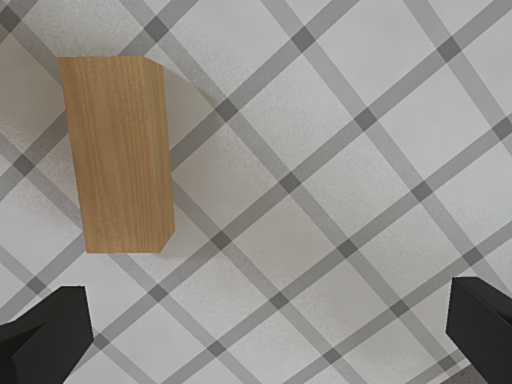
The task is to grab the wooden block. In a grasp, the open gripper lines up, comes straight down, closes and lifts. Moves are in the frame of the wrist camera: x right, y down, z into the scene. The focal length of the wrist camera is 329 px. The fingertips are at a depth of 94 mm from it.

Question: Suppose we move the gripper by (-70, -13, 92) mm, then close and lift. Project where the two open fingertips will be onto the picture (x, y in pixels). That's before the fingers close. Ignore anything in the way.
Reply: (49, 230) and (229, 225)

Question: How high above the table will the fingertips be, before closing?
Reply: 7 mm

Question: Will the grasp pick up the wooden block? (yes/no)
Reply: yes
